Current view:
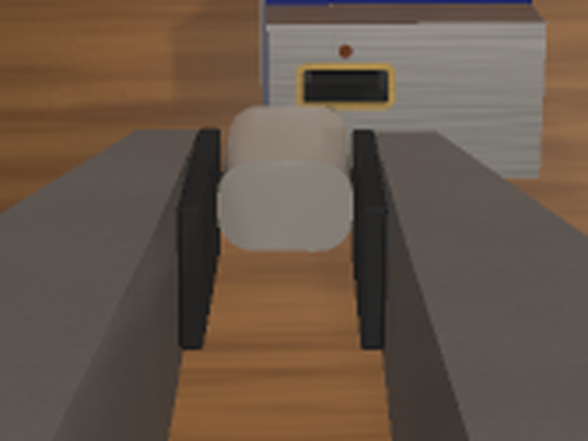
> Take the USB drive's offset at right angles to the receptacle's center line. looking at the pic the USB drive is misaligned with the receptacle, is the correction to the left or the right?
to the right

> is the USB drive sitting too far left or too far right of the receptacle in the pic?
too far left

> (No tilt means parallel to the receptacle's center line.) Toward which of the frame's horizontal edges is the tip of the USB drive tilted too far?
Toward the bottom edge

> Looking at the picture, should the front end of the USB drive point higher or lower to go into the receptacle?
higher

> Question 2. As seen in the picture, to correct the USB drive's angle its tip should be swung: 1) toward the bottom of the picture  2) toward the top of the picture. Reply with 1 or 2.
2
